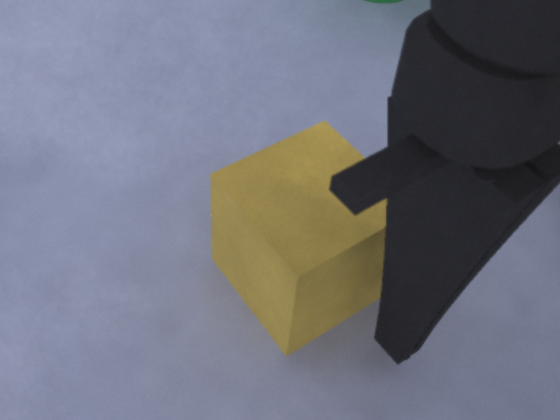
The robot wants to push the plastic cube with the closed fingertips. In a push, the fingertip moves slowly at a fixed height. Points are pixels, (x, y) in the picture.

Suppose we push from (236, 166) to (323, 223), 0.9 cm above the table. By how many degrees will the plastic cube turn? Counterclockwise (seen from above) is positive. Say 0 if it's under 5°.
-27

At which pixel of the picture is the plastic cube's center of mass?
(306, 235)

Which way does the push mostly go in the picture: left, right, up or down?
right
